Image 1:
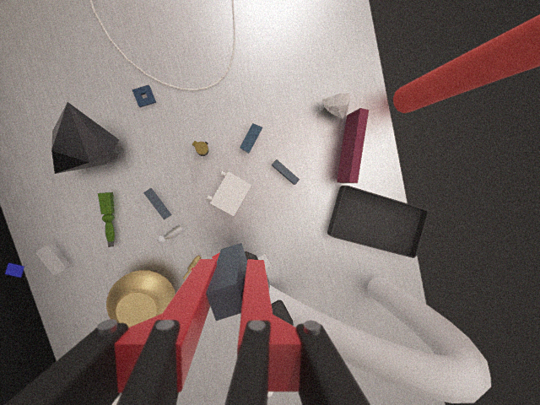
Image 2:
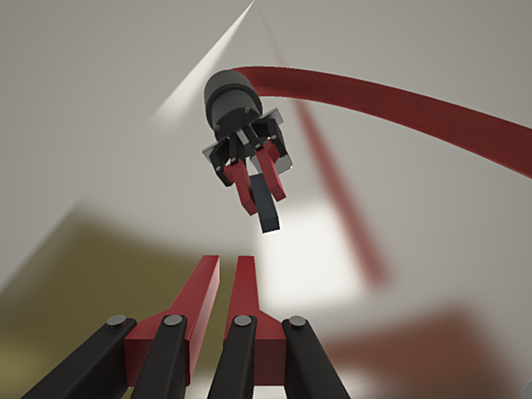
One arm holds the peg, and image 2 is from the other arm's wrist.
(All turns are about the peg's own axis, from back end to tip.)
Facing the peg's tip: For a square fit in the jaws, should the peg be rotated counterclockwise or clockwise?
Counterclockwise
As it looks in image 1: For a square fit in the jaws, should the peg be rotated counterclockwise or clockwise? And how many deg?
Clockwise, 18°
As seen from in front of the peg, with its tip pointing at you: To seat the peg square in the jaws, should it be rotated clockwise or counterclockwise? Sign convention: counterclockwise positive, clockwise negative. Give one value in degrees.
18
